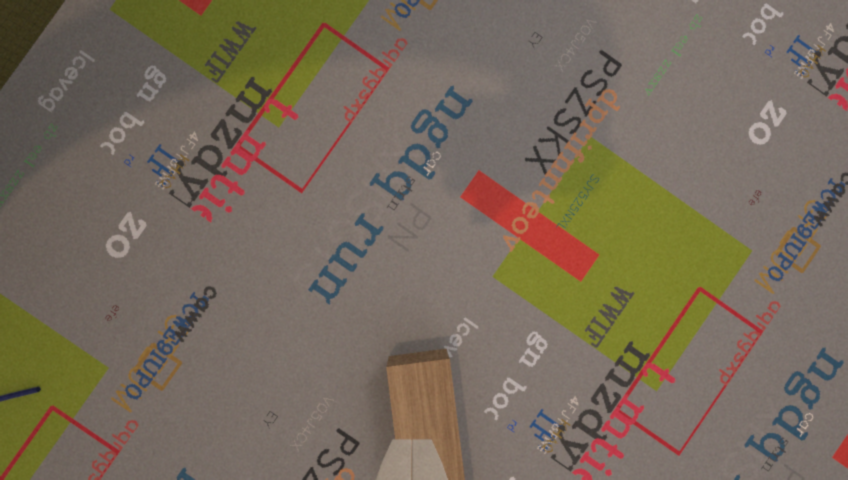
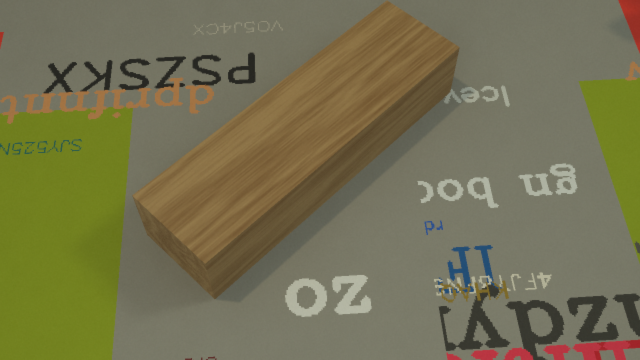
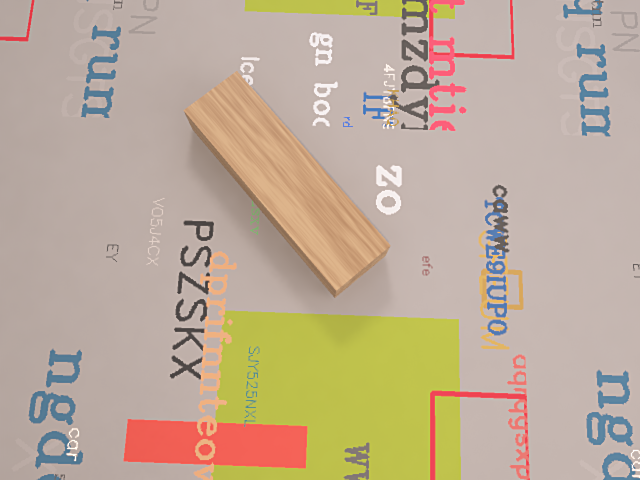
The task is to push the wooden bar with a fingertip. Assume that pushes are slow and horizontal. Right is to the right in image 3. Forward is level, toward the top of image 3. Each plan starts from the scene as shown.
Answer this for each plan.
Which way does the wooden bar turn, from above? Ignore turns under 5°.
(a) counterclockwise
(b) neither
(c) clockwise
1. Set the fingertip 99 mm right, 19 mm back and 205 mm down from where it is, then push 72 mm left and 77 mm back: a
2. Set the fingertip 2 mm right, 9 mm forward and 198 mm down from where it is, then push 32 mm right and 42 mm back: b
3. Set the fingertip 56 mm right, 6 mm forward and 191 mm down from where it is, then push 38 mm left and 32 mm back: a
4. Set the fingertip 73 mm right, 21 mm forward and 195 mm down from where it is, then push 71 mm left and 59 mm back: a
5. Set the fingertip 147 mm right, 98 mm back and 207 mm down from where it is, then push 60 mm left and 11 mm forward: c
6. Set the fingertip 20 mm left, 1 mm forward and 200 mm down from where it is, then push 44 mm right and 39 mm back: b
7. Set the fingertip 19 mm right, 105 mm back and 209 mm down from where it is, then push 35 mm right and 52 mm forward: c
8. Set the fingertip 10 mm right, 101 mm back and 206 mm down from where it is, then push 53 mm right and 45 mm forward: c
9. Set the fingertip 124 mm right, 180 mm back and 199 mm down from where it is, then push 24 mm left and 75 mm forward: a
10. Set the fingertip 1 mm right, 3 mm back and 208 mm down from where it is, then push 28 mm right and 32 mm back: b
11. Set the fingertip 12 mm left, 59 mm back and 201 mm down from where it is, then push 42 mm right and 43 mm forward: c
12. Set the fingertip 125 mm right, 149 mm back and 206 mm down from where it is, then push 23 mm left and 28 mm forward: b
